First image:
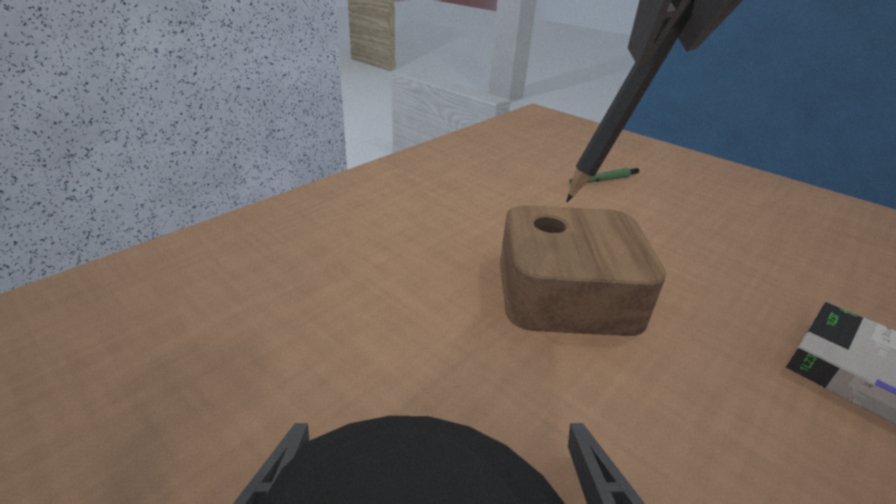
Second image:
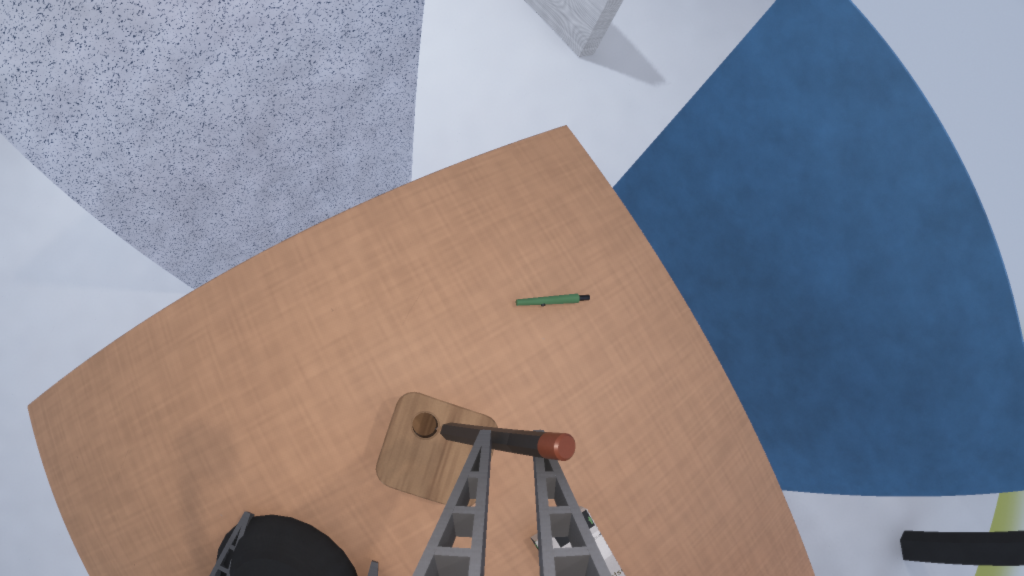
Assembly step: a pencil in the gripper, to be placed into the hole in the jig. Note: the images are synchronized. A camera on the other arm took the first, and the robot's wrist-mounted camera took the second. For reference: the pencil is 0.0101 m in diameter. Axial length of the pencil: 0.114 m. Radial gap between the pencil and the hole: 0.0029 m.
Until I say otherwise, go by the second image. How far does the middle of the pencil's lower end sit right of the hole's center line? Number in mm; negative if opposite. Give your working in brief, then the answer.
Leading end at (436, 428), hole at (425, 425)
Gap along the axis ≈ 12.1 mm
Pushed straight in, it lands at (435, 428)
Its miss has a component of 9.9 px right
Scale that way ≈ 1.62 px/mm
Offset = 9.9 / 1.62 = 6.1 mm
=> 6.1
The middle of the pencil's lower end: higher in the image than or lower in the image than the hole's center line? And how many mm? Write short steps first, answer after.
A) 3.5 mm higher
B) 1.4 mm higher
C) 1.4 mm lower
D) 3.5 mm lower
Leading end at (436, 428), hole at (425, 425)
Gap along the axis ≈ 12.1 mm
Pushed straight in, it lands at (435, 428)
Its miss has a component of 2.2 px down in the image
Scale that way ≈ 1.6 px/mm
Offset = 2.2 / 1.6 = 1.4 mm
=> C
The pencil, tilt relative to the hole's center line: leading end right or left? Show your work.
Leading end at (436, 428)
50 mm back along its center line: (477, 435)
If it were straight, that would be at (441, 433)
The difference has a component of 36.7 px right
At about 2.11 px/mm, that's 36.7 / 2.11 = 17.4 mm
Its back end leans asin(17.4 / 50) = 20° that way, so its leading end points left
=> Left
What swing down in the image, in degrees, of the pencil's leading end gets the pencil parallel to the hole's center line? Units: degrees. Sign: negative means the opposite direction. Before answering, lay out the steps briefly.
Leading end at (436, 428)
50 mm back along its center line: (477, 435)
If it were straight, that would be at (441, 433)
The difference has a component of 1.9 px down in the image
At about 2.07 px/mm, that's 1.9 / 2.07 = 0.9 mm
Its back end leans asin(0.9 / 50) = 1° that way, so its leading end points up in the image
=> 1
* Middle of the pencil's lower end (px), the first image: (566, 202)
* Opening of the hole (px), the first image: (549, 223)
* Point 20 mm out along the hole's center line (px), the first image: (557, 187)
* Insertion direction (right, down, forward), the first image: [-0.04, 0.83, 0.56]
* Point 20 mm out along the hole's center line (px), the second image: (426, 426)
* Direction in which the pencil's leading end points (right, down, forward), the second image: [-0.56, 0.23, 0.80]
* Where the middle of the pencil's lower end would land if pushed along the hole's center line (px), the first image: (562, 223)
